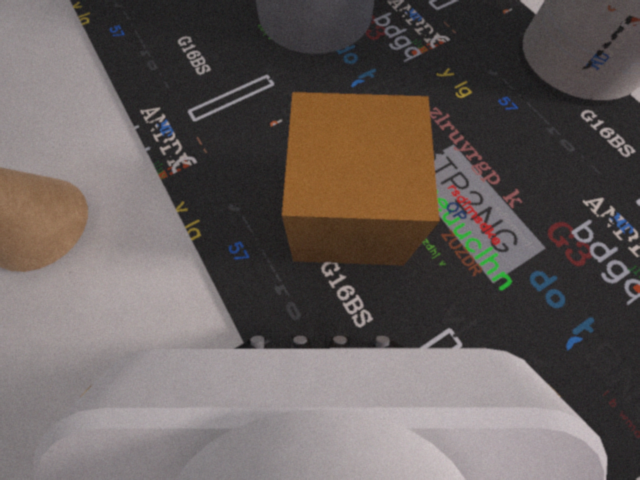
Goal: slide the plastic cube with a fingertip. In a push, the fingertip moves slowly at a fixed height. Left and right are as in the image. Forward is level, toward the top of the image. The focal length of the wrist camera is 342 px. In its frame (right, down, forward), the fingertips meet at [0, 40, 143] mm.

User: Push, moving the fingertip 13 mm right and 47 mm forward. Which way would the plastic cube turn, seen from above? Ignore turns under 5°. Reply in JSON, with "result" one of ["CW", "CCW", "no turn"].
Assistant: {"result": "no turn"}
